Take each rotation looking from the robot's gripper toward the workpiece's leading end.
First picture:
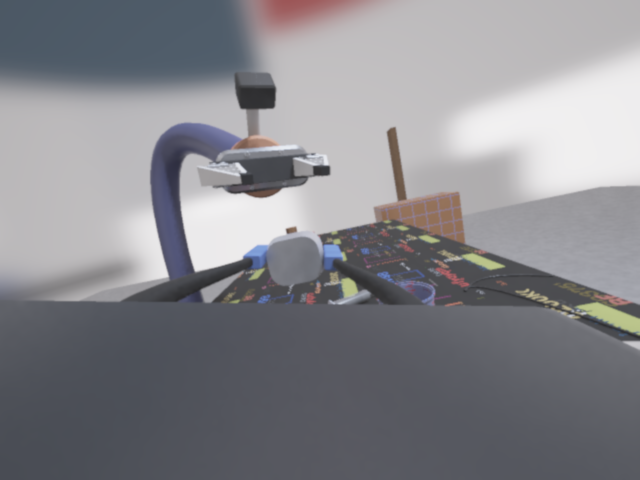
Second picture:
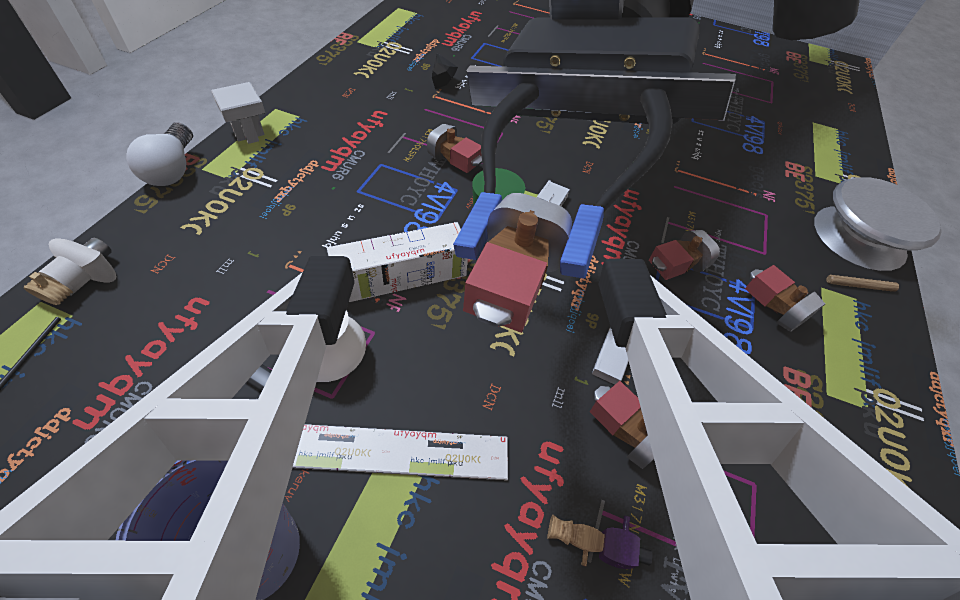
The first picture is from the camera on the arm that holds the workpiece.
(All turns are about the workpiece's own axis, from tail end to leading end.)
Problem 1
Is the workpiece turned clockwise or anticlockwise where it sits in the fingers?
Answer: anticlockwise
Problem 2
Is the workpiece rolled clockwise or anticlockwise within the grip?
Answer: anticlockwise
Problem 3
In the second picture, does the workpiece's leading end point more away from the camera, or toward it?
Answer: toward
